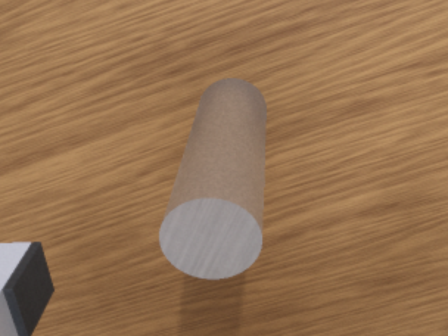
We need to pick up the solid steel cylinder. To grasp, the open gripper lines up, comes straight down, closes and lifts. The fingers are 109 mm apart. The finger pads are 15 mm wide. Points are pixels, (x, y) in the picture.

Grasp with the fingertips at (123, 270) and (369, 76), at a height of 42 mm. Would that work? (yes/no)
yes
